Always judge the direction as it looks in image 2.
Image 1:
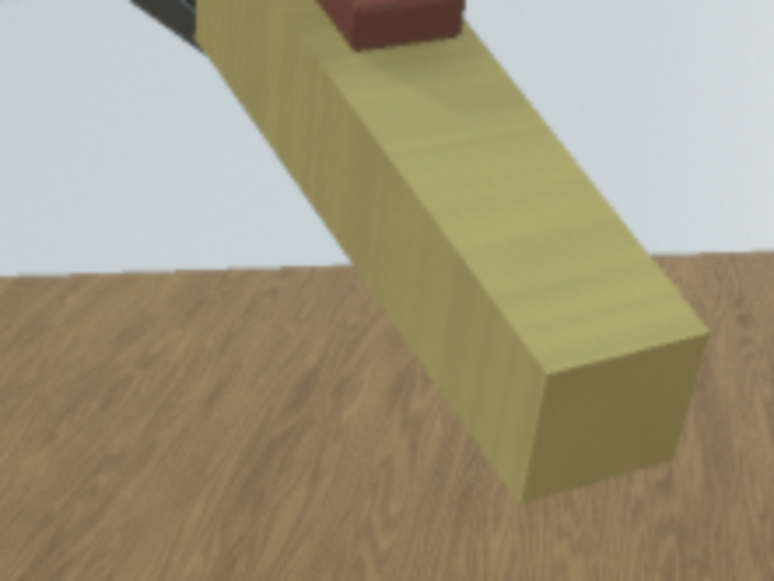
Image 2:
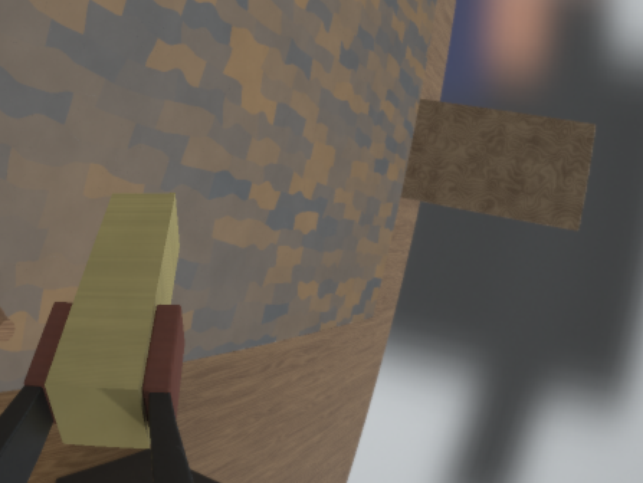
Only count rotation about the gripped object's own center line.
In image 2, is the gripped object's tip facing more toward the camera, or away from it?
away
